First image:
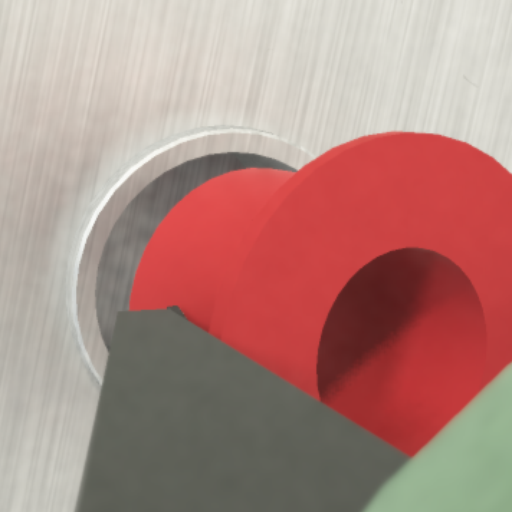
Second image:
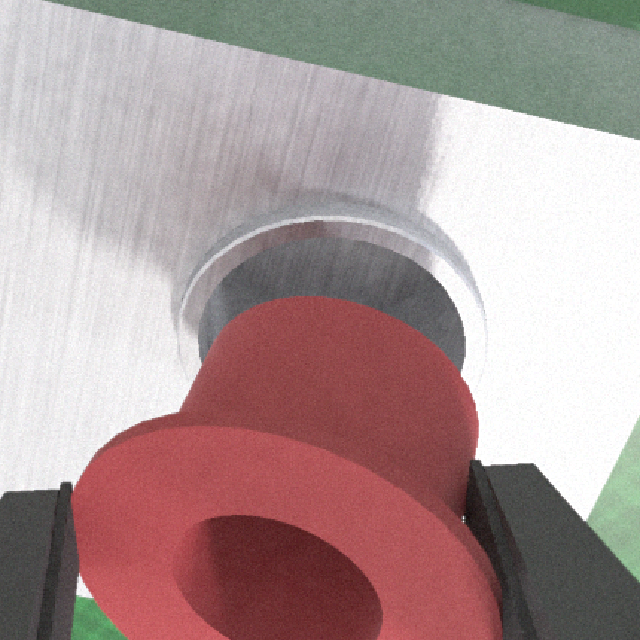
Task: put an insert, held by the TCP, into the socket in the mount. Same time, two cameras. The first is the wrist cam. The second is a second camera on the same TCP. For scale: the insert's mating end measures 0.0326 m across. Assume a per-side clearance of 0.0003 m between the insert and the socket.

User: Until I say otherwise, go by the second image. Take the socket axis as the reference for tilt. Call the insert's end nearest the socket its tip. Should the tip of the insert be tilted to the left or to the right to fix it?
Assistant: The tip should be tilted to the left.

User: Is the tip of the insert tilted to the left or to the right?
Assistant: The tip is tilted to the right.

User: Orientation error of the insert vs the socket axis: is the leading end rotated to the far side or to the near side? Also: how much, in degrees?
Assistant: 4 degrees to the near side

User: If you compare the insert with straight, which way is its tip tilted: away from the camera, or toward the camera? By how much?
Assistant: Toward the camera, 4 degrees

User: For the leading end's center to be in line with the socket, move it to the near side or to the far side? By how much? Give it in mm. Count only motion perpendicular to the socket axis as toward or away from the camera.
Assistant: 0.0 mm
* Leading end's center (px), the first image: (250, 309)
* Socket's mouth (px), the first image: (226, 286)
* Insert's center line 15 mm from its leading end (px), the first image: (337, 335)
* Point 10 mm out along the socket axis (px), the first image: (259, 308)
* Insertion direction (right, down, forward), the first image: [-0.21, -0.15, 0.97]
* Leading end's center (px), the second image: (338, 406)
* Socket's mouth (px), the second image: (331, 348)
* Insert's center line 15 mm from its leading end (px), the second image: (303, 510)
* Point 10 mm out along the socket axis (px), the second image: (328, 405)
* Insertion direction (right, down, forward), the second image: [0.05, -0.46, 0.89]
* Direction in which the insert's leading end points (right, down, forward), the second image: [0.27, -0.50, 0.82]
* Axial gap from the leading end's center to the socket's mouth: 10.2 mm
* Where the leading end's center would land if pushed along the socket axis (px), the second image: (340, 349)
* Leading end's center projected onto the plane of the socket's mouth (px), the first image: (217, 286)
